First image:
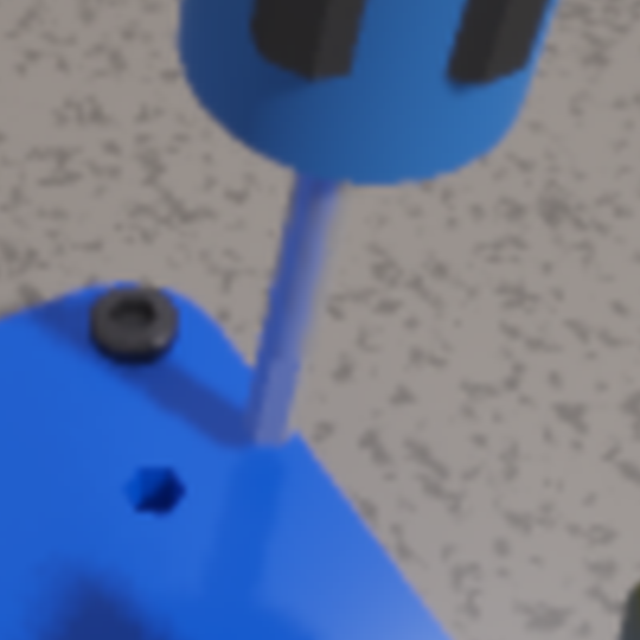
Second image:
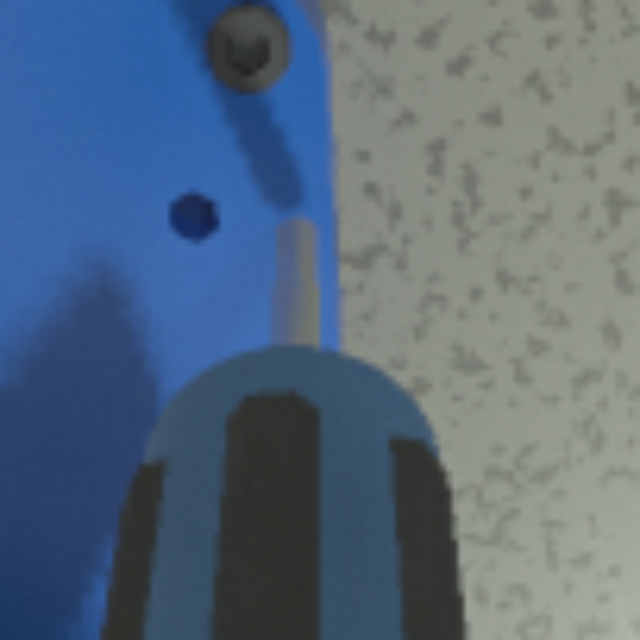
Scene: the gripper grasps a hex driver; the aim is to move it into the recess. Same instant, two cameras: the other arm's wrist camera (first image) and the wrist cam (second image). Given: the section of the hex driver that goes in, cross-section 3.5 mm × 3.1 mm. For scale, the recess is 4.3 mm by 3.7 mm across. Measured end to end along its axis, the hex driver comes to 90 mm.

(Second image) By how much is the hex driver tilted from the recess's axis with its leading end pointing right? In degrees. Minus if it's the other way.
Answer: -4
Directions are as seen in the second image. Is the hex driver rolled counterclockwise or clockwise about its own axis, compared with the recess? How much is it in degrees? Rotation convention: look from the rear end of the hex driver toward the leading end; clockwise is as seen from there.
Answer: Can't tell exactly from this view: probably between 29° clockwise and 4° counterclockwise. I'd look again from closer, or from another side.
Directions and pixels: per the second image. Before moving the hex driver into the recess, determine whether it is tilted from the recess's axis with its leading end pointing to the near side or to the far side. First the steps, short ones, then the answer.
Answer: Leading end at [297, 235]
30 mm back along its center line: [293, 438]
If it were straight, that would be at [271, 393]
The difference has a component of 39.1 px to the far side
At about 14.96 px/mm, that's 39.1 / 14.96 = 2.6 mm
Its rear end leans asin(2.6 / 30) = 5° that way, so its leading end points to the near side
Answer: near side
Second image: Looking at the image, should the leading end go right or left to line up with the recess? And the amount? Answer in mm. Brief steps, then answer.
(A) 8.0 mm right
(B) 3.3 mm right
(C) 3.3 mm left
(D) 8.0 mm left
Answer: Leading end at [297, 235], recess at [193, 217]
Gap along the axis ≈ 2.7 mm
Pushed straight in, it lands at [299, 224]
Its miss has a component of 103.8 px right
Scale that way ≈ 13.01 px/mm
Offset = 103.8 / 13.01 = 8.0 mm
Answer: D
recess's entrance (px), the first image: [154, 490]
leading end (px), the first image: [269, 427]
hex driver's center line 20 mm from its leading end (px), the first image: [312, 234]
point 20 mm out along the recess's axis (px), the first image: [150, 287]
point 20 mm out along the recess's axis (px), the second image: [163, 310]
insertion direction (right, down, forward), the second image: [0.06, -0.50, 0.86]
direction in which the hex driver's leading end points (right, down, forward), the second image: [0.02, -0.59, 0.81]
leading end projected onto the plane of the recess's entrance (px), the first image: [267, 451]
